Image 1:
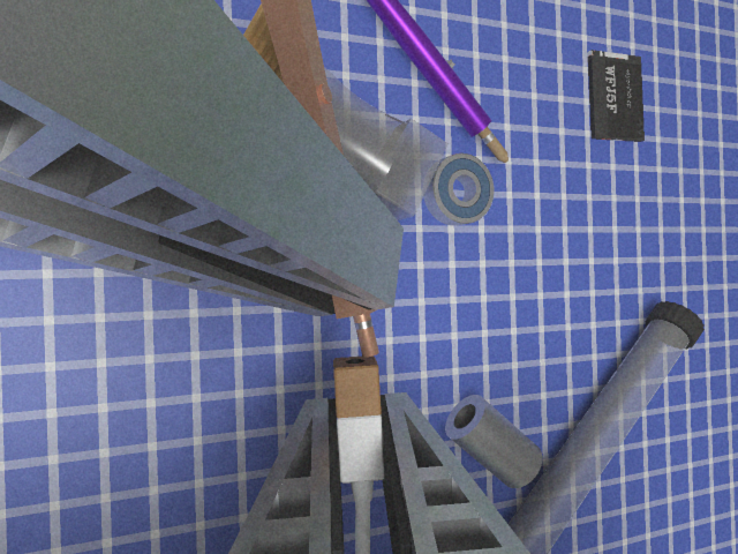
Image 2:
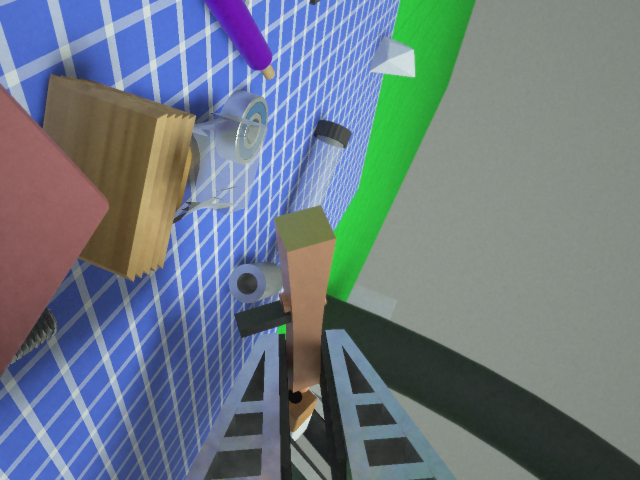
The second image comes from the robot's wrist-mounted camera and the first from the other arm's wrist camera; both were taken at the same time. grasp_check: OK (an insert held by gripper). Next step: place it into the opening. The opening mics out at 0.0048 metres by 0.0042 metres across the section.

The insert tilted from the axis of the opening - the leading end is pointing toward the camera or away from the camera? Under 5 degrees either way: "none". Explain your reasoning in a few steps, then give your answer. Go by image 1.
If it were straight, the insert would be seen about 78° from end-on
It's seen about 78° from end-on
Its back end leans 78 - 78 = 0°
Answer: none
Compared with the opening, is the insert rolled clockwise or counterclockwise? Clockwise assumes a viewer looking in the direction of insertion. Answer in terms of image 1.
Clockwise
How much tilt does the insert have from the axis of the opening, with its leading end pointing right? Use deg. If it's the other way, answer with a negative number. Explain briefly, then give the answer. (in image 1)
Leading end at (370,354)
50 mm back along its center line: (315,120)
If it were straight, that would be at (357,114)
The difference has a component of 42.9 px left
At about 4.88 px/mm, that's 42.9 / 4.88 = 8.8 mm
Its back end leans asin(8.8 / 50) = 10° that way, so its leading end points right
Answer: 10
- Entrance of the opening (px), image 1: (355,361)
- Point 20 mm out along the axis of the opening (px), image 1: (349,266)
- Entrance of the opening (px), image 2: (295,396)
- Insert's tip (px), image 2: (302,386)
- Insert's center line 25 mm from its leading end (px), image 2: (303,354)
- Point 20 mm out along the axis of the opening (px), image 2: (304,364)
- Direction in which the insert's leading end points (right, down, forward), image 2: [-0.03, 0.56, 0.83]
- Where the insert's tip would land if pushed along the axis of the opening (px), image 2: (302,388)
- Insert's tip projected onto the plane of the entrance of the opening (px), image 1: (371,359)
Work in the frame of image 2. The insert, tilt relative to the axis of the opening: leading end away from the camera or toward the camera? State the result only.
Away
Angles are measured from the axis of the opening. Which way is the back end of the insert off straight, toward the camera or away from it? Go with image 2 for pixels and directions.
Toward the camera, by 9°.
